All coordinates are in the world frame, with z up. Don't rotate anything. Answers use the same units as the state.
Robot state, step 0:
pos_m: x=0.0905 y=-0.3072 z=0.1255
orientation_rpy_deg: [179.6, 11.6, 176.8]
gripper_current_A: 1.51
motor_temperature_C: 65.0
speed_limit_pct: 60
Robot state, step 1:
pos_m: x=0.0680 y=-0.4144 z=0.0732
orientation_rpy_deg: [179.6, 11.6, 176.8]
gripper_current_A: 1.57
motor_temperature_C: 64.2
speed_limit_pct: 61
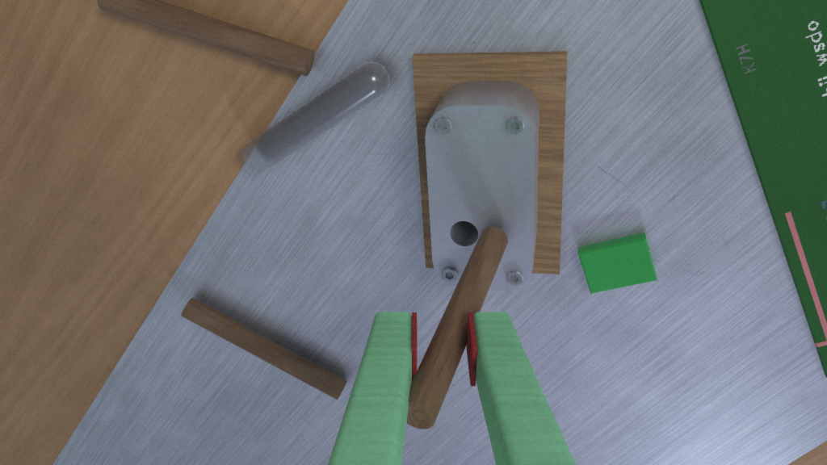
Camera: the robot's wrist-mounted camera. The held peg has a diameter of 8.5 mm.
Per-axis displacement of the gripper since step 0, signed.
x=-0.0225 y=-0.1072 z=-0.0523
